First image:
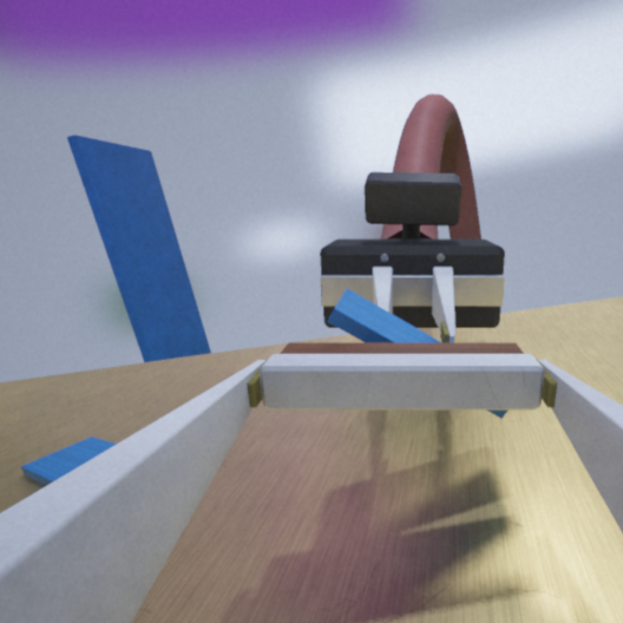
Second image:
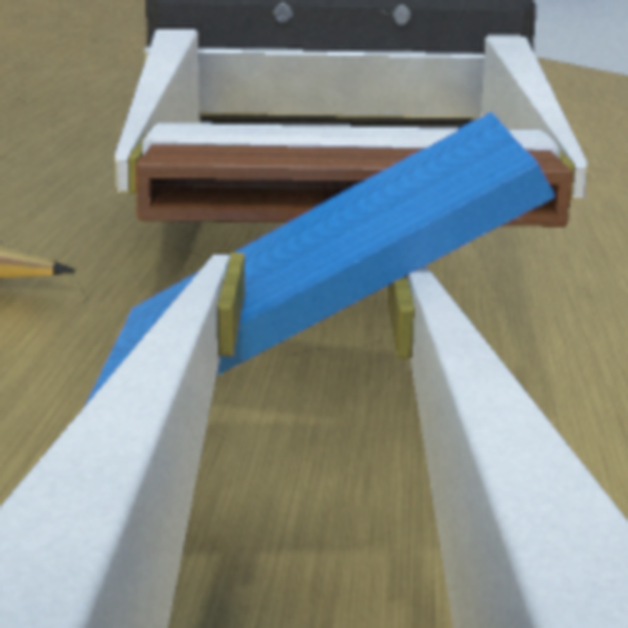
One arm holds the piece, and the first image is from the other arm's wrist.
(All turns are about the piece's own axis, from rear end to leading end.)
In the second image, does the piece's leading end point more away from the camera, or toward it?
away
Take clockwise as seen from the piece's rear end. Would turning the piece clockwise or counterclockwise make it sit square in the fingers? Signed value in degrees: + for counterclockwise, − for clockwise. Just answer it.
-31
